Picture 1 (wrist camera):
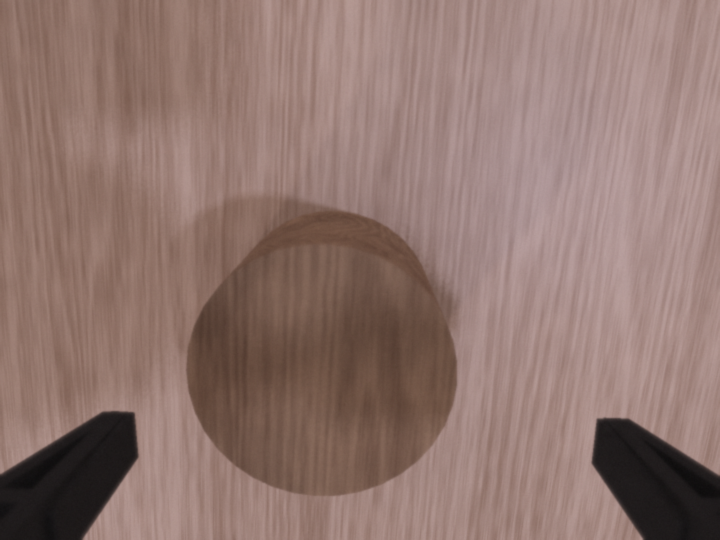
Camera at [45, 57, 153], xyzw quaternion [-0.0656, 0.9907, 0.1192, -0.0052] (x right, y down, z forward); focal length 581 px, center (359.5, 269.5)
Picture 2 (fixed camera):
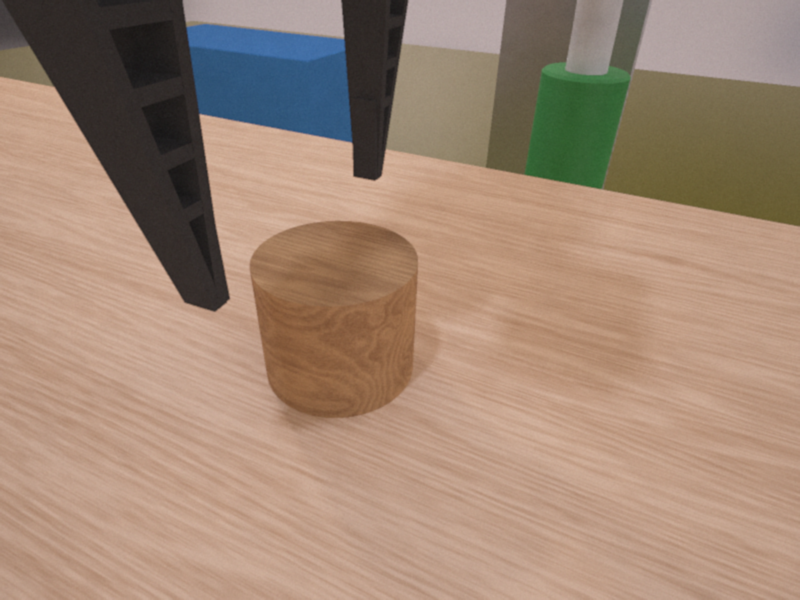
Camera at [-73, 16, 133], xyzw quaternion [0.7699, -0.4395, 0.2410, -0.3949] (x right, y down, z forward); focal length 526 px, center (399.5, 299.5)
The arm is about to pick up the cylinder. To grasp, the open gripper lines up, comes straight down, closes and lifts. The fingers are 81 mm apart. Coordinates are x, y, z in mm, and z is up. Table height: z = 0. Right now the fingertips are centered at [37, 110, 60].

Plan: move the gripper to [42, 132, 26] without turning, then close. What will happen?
It slips out as the fingers close.

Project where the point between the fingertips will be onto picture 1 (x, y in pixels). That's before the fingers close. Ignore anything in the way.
[334, 444]

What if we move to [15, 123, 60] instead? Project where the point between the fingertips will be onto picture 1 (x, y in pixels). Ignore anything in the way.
[474, 515]

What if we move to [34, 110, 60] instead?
[380, 439]

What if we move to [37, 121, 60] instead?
[357, 488]

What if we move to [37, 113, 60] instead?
[363, 451]
